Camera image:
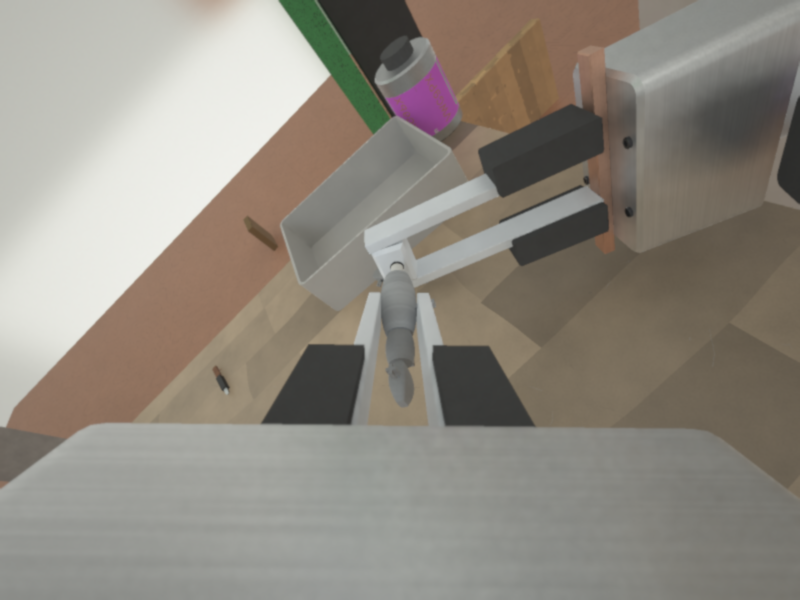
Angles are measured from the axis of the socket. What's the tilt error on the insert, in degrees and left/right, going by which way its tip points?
2° left

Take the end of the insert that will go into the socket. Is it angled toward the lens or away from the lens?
Toward the lens

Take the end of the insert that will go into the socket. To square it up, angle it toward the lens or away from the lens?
Away from the lens

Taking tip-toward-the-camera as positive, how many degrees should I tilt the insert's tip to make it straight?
-9 degrees
